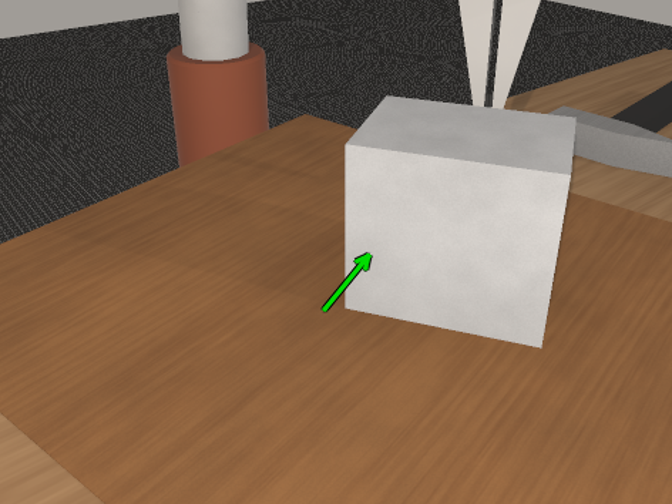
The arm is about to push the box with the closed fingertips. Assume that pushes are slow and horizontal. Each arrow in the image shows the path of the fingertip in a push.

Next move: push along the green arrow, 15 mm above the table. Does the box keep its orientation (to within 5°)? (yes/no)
no

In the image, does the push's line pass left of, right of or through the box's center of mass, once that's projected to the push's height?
Left of it

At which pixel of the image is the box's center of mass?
(459, 214)

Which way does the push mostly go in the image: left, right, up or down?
up

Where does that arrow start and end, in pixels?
From (324, 309) to (368, 256)
